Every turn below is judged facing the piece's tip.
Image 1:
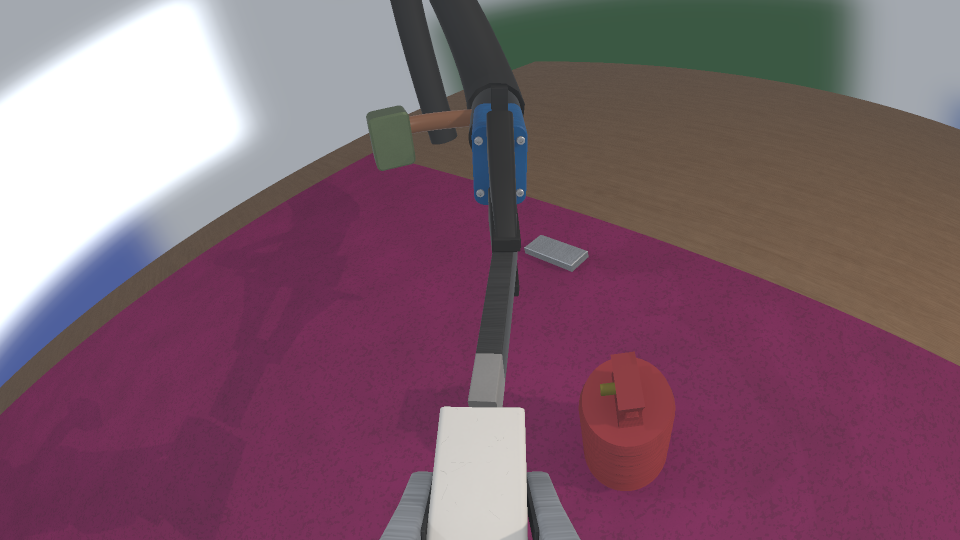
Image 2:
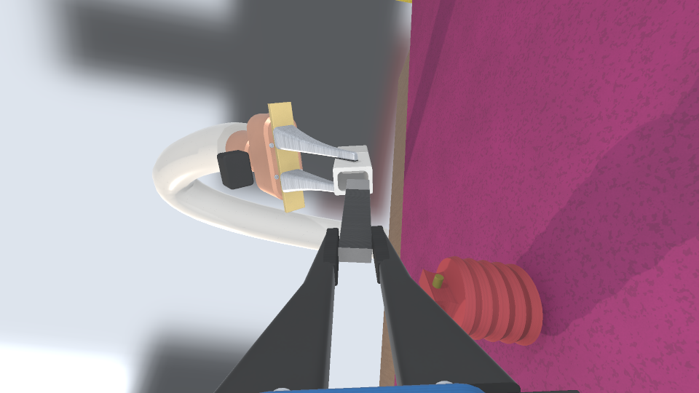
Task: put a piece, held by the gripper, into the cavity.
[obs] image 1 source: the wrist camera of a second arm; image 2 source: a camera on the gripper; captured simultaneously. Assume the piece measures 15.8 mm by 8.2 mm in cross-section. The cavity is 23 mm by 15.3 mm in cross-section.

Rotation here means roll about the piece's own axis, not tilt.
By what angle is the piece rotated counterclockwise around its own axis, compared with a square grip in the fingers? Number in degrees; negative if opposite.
4.1
